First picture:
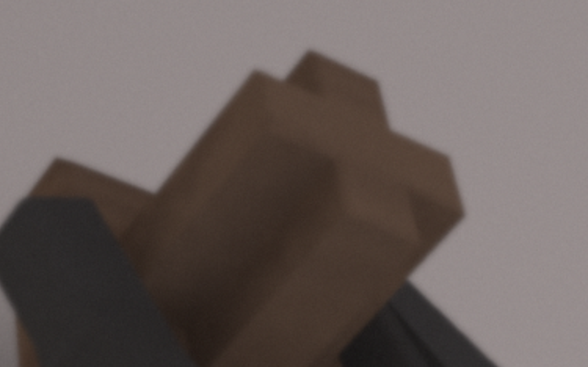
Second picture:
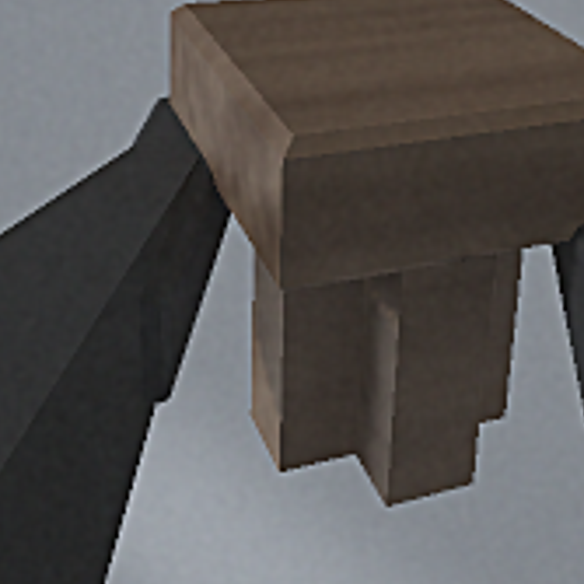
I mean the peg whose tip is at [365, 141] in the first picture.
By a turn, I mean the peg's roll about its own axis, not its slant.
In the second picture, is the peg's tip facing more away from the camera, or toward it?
Away
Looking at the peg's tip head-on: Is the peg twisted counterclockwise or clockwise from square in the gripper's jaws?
Clockwise
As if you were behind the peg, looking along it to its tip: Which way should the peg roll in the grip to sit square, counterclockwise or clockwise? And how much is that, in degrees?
Clockwise, 25.4°
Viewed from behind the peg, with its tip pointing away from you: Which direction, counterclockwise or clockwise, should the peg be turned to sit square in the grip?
Clockwise
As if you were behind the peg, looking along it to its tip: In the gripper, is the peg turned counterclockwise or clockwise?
Counterclockwise
